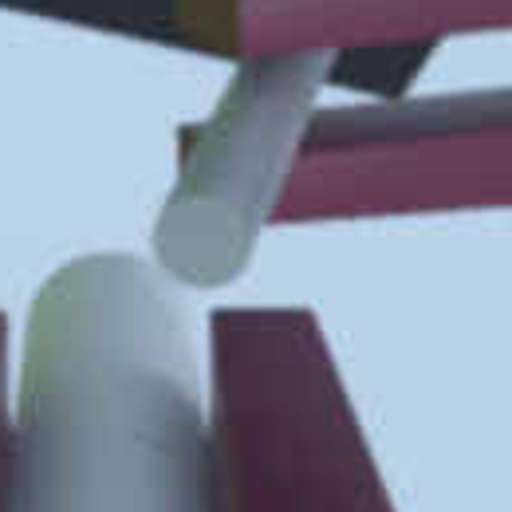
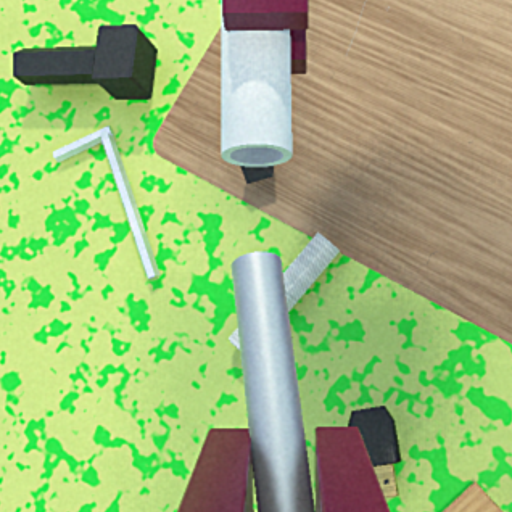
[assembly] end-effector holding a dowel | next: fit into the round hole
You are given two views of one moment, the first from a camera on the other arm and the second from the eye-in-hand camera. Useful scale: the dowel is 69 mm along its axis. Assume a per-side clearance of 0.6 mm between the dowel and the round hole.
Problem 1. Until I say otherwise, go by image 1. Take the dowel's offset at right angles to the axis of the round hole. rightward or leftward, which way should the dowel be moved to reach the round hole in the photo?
leftward

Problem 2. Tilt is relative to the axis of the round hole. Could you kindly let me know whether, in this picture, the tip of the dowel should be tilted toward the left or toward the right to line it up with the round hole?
The tip should be tilted toward the right.

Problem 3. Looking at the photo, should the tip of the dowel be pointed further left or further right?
It should be pointed further right.

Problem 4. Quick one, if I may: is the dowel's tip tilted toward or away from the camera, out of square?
Away

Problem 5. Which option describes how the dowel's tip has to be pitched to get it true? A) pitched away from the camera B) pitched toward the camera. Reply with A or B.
B
